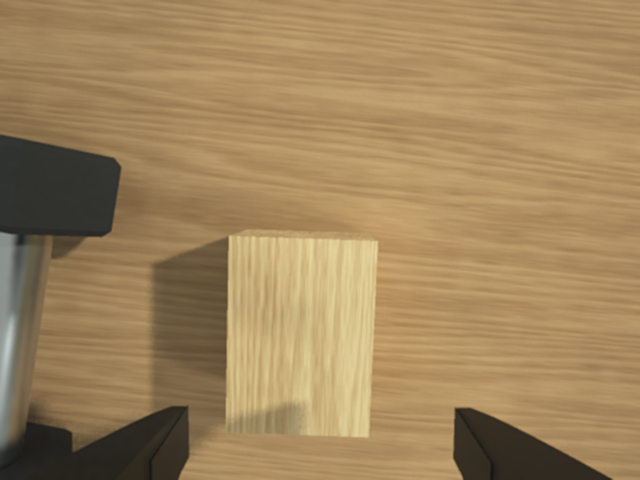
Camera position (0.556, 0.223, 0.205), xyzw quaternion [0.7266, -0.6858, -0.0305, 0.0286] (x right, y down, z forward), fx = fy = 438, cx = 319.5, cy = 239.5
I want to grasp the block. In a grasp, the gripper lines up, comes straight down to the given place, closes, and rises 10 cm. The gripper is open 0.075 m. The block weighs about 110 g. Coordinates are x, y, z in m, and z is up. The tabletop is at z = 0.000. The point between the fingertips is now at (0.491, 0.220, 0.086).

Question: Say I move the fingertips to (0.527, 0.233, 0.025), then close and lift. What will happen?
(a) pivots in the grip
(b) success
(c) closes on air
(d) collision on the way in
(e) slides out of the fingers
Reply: b

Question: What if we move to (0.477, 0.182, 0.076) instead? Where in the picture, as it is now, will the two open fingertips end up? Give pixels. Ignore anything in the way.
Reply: (318, 465) and (561, 467)
